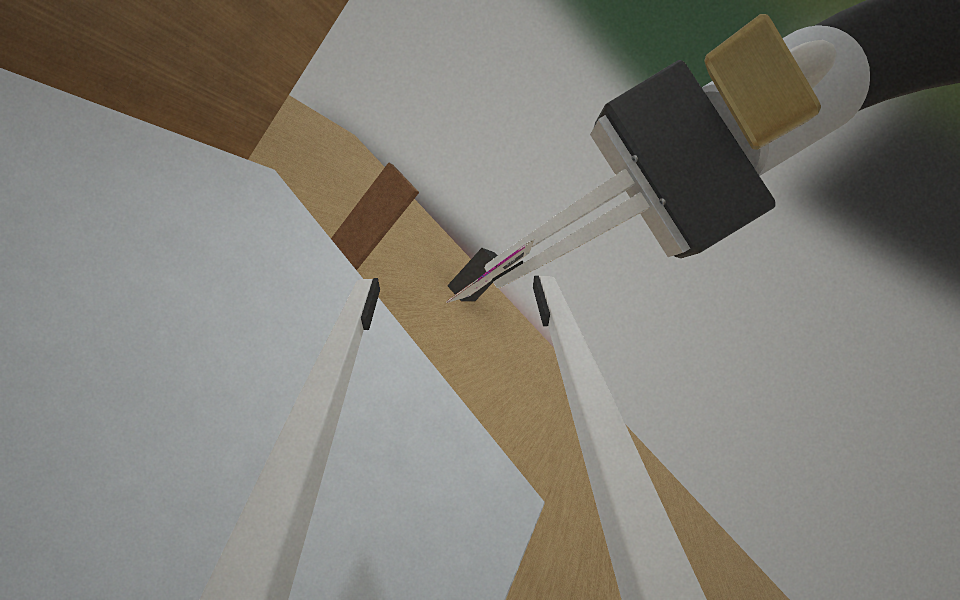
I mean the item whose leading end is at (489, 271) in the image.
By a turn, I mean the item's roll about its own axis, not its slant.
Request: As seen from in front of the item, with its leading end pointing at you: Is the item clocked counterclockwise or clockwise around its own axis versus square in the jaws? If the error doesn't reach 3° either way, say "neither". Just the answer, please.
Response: counterclockwise
